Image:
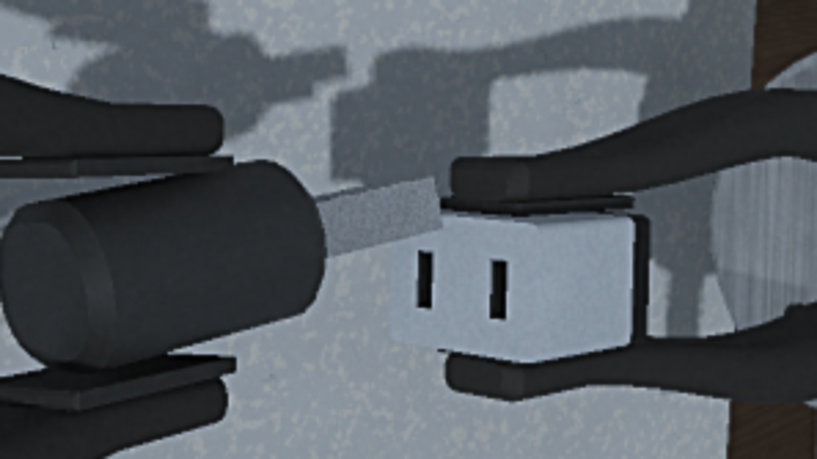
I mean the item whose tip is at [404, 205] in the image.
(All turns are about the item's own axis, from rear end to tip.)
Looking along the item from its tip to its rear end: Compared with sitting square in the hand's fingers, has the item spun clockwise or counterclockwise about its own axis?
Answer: clockwise
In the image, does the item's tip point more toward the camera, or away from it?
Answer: away
